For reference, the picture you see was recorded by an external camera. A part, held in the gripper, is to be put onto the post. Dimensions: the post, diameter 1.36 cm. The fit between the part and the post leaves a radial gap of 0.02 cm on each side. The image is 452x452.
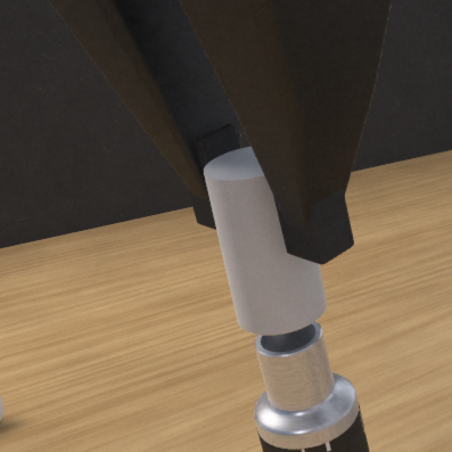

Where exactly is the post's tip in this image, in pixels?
(288, 335)
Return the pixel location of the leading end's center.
(282, 312)
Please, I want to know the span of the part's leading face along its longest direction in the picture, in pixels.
90
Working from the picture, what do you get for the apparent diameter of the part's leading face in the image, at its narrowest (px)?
42
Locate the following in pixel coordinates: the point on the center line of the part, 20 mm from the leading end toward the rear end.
(262, 219)
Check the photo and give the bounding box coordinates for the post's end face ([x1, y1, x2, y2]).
[254, 317, 321, 355]
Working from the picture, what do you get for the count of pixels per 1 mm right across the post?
5.1
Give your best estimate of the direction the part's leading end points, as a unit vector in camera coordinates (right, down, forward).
[0.15, 0.91, 0.37]
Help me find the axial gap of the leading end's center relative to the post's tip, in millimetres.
5.5
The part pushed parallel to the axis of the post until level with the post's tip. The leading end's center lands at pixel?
(288, 336)
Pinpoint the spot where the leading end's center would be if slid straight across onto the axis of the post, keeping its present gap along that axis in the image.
(282, 311)
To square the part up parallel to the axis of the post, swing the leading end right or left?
right
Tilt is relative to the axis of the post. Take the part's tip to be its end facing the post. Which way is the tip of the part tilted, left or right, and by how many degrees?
Left, 2 degrees
